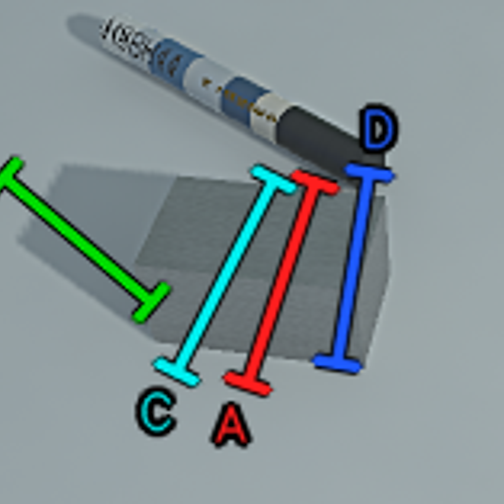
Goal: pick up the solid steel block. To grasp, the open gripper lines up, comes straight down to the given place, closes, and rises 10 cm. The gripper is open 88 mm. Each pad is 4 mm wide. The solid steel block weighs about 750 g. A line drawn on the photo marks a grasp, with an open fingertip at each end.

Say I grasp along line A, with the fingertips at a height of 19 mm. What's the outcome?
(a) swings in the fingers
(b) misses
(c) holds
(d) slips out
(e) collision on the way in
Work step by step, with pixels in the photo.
Open fingertips: [247, 383] and [315, 182]
Way in: clear.
The fingers overlap it by 15 mm from their tips.
Width at the pads: 40 mm
Once gripped, the pads press on it head-on.
Weight: about 750 g
Center of mass: [268, 270], 6 mm horizontally from the middle of where it's gripped
The pads can hold that.
Answer: c
